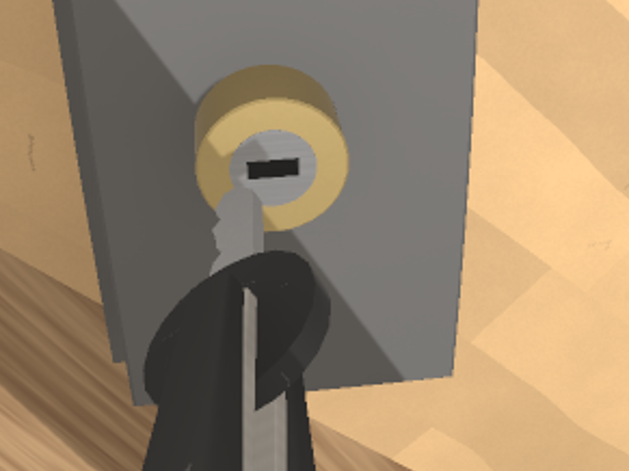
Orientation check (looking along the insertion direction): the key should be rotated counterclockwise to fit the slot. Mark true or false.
False
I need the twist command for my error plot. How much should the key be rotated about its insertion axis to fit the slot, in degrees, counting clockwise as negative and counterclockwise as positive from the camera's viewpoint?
-30°
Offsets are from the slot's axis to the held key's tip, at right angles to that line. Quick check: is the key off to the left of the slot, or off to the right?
It's off to the left.
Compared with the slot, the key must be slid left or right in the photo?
Right
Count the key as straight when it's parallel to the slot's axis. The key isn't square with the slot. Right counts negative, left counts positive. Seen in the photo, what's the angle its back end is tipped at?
4°
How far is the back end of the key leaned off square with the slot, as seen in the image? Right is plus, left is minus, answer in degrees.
-4°
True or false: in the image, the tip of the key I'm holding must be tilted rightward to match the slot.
False
